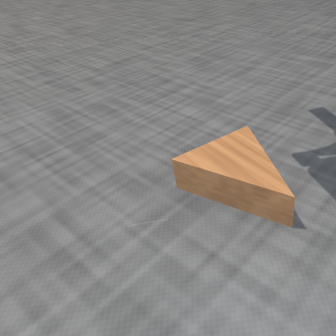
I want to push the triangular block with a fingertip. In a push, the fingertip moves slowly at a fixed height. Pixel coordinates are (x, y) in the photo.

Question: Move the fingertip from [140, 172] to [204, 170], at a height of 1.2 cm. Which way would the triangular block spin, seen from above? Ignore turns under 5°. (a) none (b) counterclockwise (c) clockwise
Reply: a
